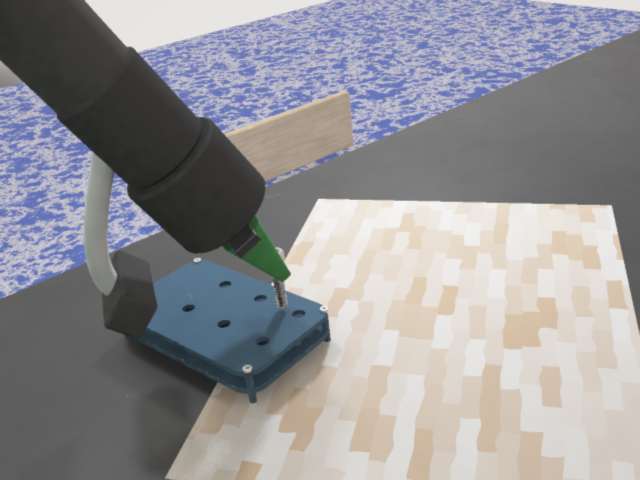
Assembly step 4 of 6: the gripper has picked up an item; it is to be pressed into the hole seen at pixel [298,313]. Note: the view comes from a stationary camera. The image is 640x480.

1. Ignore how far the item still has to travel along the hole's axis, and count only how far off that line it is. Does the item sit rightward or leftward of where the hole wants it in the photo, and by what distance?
Leftward, 10.7 mm

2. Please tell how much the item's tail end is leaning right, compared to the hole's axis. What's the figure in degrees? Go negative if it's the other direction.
0.0

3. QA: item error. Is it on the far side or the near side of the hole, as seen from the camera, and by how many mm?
Far side, 8.0 mm
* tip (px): (281, 304)
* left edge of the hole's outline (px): (291, 314)
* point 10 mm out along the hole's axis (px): (297, 301)
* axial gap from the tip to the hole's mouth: 3.9 mm
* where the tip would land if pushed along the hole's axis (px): (282, 309)
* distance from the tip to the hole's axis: 13.3 mm
